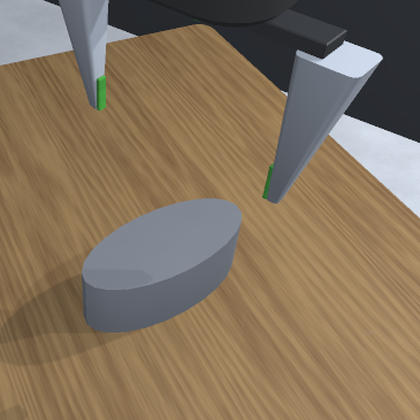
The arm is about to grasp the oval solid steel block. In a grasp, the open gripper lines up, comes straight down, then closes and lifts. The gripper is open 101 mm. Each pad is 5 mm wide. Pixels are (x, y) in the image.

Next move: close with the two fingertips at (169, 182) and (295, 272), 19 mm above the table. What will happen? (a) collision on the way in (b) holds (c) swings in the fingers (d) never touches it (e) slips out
e
